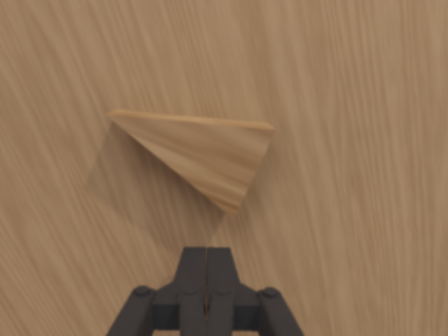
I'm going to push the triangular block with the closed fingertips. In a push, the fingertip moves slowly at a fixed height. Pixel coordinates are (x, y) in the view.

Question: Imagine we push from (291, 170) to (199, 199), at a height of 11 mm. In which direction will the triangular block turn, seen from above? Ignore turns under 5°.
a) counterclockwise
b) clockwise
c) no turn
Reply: b
